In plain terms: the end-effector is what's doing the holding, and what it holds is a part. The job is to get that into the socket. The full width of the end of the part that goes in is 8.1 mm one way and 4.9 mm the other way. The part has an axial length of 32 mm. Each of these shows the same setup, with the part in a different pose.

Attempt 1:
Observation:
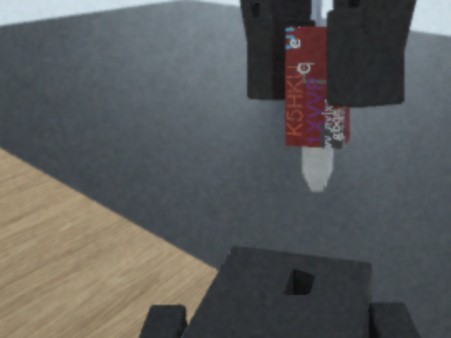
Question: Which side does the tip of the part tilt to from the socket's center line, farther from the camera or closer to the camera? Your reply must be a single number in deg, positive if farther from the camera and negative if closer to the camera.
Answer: -15

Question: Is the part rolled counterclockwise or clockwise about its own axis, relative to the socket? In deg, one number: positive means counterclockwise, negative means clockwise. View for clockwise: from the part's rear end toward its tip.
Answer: 0

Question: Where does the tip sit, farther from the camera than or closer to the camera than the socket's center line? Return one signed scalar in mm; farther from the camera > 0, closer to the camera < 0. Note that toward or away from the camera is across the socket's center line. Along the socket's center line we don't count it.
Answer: 2.2

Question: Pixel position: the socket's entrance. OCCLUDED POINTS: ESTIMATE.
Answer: (300, 282)

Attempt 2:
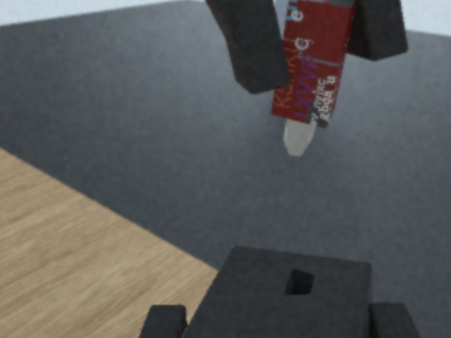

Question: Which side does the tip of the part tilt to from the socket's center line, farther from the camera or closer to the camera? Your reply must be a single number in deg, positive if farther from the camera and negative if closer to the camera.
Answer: 4

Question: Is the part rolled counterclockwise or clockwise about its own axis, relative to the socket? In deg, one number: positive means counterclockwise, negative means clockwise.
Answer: 0

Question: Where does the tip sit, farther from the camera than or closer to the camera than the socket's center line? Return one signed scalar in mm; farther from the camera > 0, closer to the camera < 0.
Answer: 5.3

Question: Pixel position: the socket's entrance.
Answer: (300, 282)

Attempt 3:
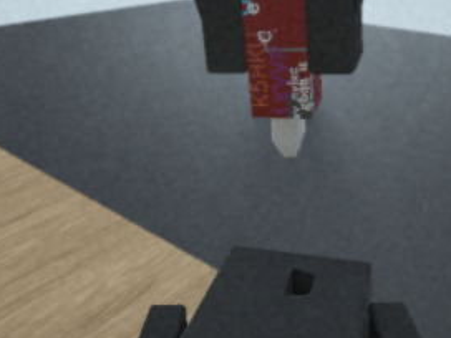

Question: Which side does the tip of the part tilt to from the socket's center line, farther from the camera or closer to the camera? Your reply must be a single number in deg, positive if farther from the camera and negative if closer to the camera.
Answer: 0

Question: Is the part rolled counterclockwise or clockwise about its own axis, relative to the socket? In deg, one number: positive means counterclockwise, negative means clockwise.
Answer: 0

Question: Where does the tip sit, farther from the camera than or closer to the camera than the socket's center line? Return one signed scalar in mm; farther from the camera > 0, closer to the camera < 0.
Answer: 0.0

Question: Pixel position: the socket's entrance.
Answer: (300, 282)
